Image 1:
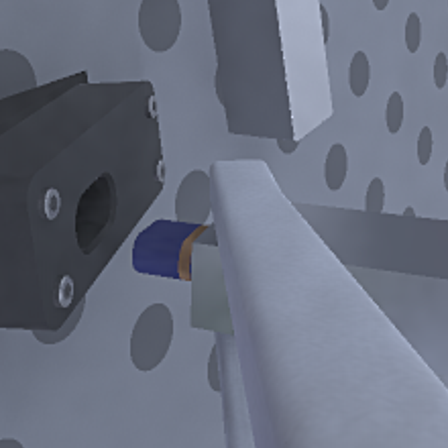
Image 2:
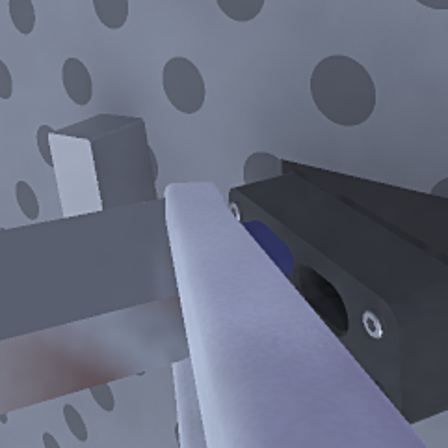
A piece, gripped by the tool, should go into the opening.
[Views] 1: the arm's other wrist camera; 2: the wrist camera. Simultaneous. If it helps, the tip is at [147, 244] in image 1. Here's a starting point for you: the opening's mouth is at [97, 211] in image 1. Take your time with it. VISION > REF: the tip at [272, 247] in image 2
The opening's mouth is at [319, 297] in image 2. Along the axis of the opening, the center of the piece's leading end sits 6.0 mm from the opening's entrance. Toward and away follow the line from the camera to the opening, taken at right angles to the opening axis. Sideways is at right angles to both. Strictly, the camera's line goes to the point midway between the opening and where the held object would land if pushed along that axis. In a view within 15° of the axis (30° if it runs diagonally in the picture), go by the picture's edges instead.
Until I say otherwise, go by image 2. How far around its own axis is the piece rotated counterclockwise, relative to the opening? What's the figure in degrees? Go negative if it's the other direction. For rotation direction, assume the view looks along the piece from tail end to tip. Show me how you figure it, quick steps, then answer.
Across its tip, its midline runs from [270, 261] to [273, 232]
Matched to the opening, that would run from [272, 262] to [272, 231]
So it's rolled about 8° clockwise
Final answer: -8

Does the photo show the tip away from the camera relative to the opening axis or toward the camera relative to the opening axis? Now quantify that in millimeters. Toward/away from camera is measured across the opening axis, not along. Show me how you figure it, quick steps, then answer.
Image 2: tip at [272, 247], opening at [319, 297]
Image 1: tip at [147, 244], opening at [97, 211]
Let g be the gap along the axis, d the offset away from image 2's camera, and s the offset downward in image 2
s ≈ -11.9 mm
In image 2 it looks 5.3 mm out along the axis: 0.9 g + 0.44 d + 0.02 s = 5.3
In image 1 it looks 6.0 mm across the axis (down is positive): -0.85 d - 0.53 s = 6.0
Solving: g = 6.0 mm, d = 0.4 mm
Final answer: 0.4 mm away

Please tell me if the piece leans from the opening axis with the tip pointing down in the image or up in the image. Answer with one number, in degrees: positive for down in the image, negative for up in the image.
2

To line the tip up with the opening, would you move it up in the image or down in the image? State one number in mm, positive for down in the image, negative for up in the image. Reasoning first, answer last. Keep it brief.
Tip at [272, 247], opening at [319, 297]
Gap along the axis ≈ 6.0 mm
Pushed straight in, it lands at [297, 239]
Its miss has a component of 61.5 px up in the image
Scale that way ≈ 5.18 px/mm
Offset = 61.5 / 5.18 = 11.9 mm
Final answer: 11.9

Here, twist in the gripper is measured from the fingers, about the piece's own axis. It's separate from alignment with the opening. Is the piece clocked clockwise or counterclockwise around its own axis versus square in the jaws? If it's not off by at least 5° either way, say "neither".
clockwise

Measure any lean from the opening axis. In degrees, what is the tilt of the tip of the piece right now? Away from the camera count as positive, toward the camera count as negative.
+7°
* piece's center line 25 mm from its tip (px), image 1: [278, 264]
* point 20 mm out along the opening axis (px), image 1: [205, 212]
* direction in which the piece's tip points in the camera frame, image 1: [-0.93, -0.04, 0.36]
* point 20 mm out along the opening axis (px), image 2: [230, 326]
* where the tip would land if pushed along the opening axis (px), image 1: [117, 244]
